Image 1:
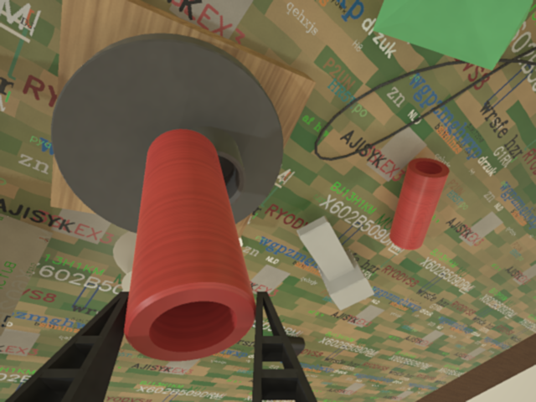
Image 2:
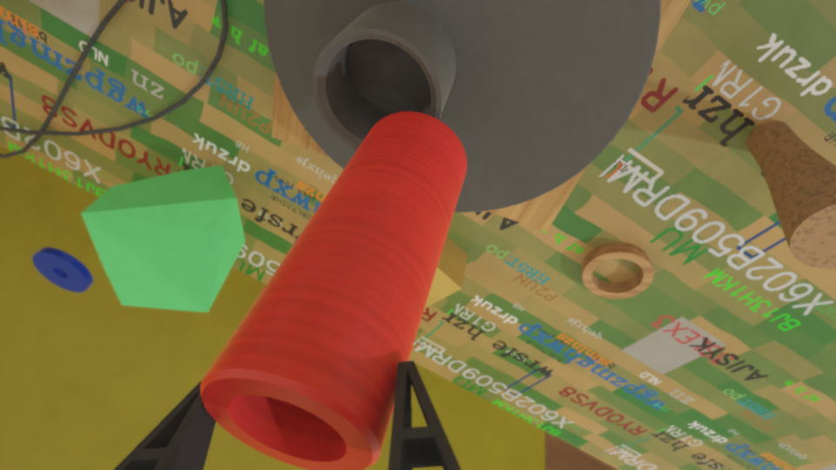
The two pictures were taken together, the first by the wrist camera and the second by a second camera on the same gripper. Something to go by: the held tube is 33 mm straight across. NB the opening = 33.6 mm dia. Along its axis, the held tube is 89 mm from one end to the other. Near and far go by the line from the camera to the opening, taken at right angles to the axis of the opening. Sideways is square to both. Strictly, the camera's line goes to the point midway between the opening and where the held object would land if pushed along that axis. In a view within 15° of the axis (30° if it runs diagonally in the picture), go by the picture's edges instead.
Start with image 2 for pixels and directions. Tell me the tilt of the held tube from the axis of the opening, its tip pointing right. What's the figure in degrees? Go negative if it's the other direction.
2
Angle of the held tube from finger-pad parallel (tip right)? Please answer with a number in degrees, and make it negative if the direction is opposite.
14
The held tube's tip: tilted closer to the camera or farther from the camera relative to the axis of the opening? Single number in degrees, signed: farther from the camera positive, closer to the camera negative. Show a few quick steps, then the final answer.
Tip at (414, 160)
50 mm back along its center line: (361, 272)
If it were straight, that would be at (369, 271)
The difference has a component of 4.6 px farther from the camera
At about 2.9 px/mm, that's 4.6 / 2.9 = 1.6 mm
Its back end leans asin(1.6 / 50) = 2° that way, so its tip points closer to the camera
=> -2
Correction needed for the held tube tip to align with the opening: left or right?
Left
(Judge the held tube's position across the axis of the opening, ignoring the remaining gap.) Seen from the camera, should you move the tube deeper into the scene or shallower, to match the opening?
Shallower
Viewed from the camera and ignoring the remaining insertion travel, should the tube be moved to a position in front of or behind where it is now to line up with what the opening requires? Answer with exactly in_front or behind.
in_front
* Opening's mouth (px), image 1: (209, 183)
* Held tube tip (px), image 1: (183, 161)
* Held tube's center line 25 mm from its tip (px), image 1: (185, 190)
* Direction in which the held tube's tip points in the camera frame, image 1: [-0.25, -0.58, 0.78]
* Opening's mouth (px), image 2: (375, 98)
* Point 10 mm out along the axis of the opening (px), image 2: (366, 112)
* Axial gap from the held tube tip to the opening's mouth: 6.0 mm
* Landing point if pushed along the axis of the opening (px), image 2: (418, 151)
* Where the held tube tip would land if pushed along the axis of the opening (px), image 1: (183, 155)
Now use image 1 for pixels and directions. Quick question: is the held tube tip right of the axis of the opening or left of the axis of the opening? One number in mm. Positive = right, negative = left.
-12.3
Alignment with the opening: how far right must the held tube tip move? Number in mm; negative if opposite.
12.3
